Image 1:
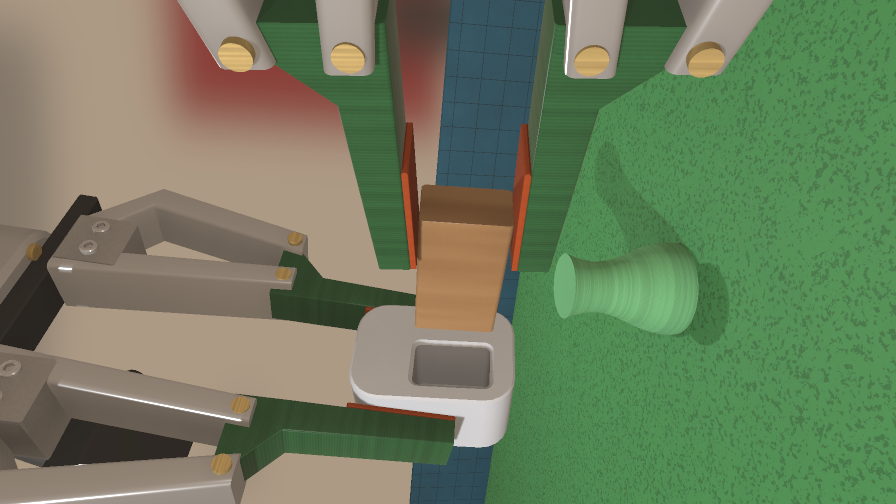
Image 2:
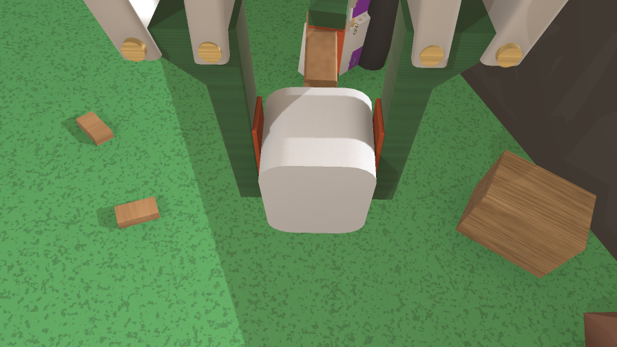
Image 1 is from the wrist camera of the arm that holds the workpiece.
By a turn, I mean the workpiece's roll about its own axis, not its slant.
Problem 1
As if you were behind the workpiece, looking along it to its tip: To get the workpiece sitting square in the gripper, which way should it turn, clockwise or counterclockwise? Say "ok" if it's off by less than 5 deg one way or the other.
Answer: ok
